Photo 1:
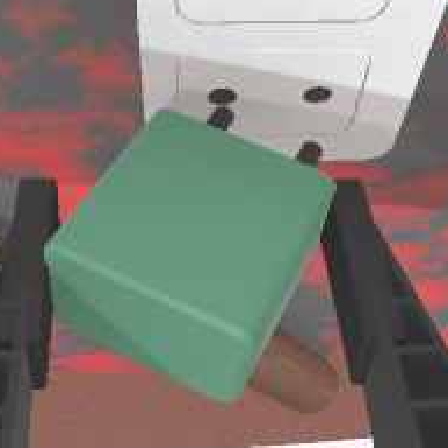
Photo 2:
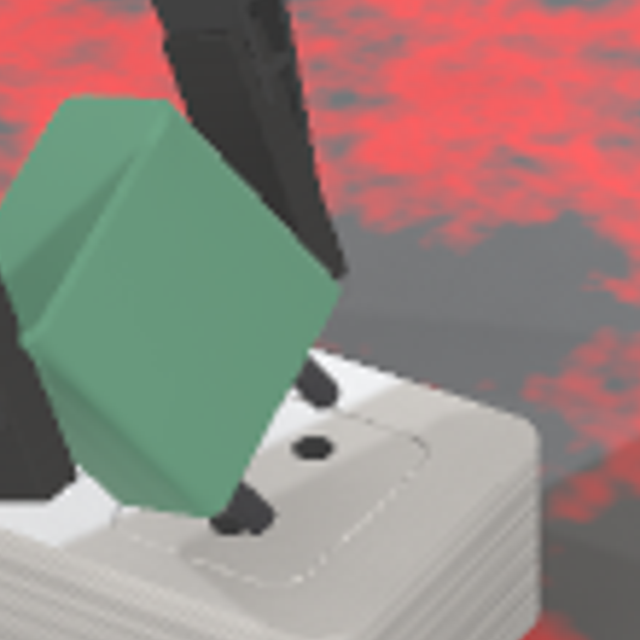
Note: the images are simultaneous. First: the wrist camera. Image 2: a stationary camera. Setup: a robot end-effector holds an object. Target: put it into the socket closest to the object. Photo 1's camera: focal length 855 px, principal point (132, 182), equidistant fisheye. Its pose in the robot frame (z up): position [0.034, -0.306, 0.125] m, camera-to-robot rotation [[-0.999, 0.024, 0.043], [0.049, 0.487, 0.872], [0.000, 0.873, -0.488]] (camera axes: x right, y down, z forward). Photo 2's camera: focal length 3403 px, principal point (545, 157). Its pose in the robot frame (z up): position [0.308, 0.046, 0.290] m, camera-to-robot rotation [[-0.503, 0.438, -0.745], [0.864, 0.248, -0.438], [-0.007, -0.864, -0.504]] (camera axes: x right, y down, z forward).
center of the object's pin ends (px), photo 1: (269, 130)
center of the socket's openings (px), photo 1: (270, 95)
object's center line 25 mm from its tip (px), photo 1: (217, 210)
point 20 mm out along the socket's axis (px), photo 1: (279, 185)
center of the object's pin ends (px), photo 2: (296, 460)
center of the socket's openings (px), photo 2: (273, 484)
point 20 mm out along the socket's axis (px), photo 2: (266, 357)
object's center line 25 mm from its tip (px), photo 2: (188, 352)
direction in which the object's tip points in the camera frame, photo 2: [0.49, 0.60, 0.64]
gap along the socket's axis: 6 mm
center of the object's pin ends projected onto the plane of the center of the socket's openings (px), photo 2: (297, 495)
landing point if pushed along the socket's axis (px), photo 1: (266, 107)

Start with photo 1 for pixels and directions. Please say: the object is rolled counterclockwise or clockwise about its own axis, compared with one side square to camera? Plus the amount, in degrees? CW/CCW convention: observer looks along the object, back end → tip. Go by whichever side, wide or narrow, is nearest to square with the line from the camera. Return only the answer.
15° counterclockwise

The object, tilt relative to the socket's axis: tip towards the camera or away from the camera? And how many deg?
23° away

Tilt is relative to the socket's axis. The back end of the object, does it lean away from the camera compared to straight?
No

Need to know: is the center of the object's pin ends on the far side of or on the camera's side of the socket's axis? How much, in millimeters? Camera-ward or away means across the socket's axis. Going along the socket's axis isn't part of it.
4 mm to the far side

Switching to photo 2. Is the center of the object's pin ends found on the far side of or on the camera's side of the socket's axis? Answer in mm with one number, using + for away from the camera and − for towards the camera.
-3

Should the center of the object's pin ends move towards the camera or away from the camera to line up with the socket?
away
